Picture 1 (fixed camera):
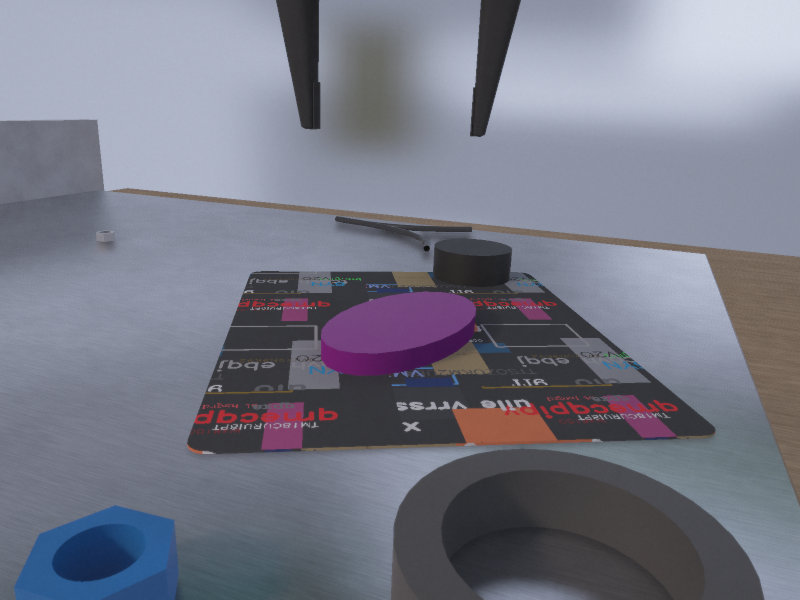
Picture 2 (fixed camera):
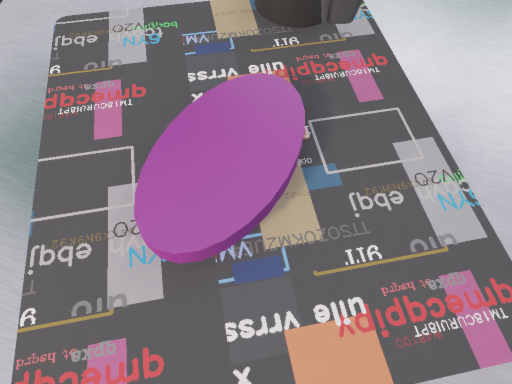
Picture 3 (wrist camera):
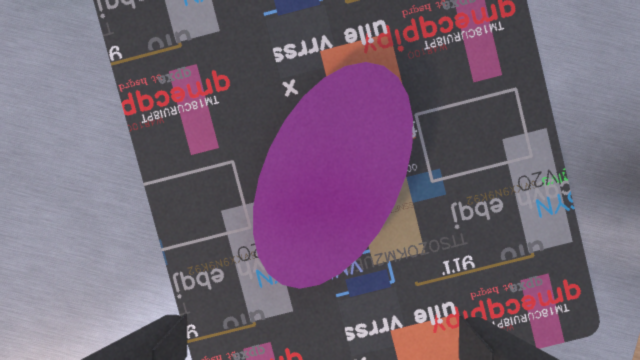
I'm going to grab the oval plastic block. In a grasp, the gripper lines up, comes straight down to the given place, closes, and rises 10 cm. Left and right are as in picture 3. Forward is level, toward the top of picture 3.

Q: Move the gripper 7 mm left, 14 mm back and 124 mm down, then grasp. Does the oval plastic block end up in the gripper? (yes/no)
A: no
